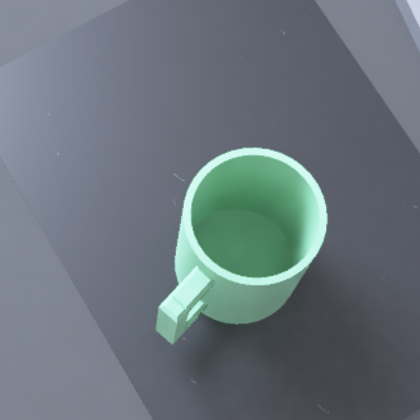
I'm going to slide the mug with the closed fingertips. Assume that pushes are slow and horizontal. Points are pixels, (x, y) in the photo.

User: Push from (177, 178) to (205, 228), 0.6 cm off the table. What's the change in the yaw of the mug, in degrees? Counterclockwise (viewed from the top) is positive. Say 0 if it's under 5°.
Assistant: 0
